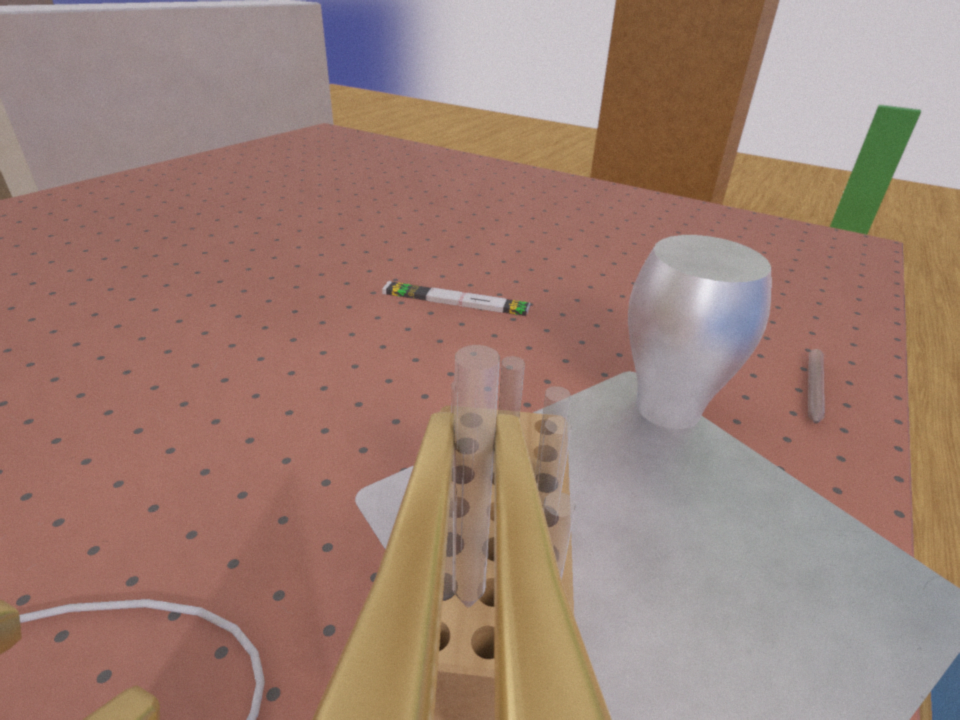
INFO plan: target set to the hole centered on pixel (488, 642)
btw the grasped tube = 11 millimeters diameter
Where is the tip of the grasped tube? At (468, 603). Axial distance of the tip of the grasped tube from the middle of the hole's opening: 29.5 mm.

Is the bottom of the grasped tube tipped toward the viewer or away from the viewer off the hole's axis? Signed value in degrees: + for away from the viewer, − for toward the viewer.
-1
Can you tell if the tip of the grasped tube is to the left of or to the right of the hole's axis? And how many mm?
8 mm left
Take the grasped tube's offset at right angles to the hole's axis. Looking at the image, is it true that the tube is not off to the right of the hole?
Yes
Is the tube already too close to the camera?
Yes
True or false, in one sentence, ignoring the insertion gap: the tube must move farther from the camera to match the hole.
True, it must move farther from the camera.
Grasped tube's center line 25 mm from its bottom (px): (469, 557)
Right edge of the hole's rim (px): (505, 643)
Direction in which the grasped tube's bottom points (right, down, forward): [-0.04, 0.83, 0.55]
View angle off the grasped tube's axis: 33°
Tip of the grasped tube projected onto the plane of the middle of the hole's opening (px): (466, 649)
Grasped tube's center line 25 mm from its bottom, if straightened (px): (469, 558)
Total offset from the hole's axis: 9 mm
